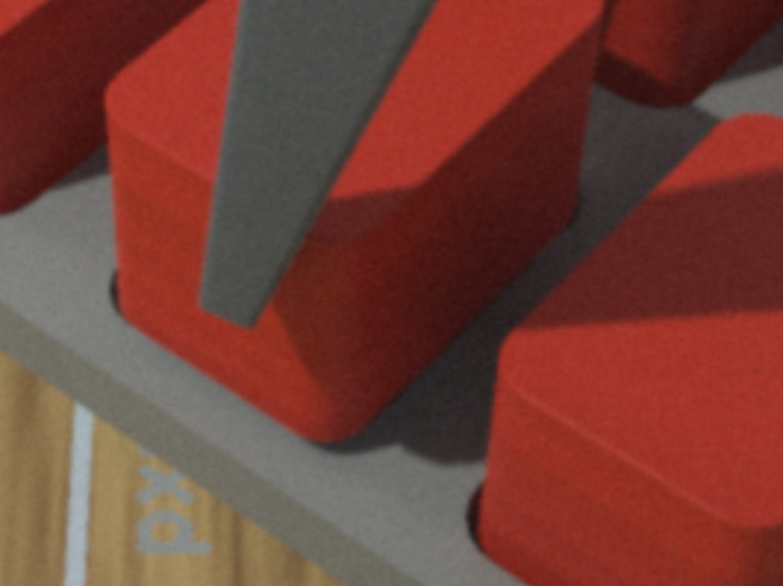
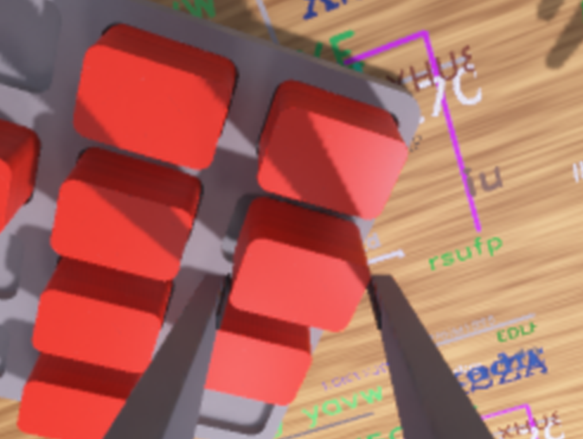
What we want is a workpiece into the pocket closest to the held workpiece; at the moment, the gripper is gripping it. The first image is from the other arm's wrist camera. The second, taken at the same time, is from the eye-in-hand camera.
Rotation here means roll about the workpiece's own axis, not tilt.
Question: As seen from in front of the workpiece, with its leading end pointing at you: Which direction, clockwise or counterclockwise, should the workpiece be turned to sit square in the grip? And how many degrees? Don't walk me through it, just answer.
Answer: Clockwise, 19°
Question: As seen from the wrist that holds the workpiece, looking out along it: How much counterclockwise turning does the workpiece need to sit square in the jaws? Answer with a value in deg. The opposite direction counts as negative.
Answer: 19
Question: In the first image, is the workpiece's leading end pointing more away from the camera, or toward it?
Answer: Away
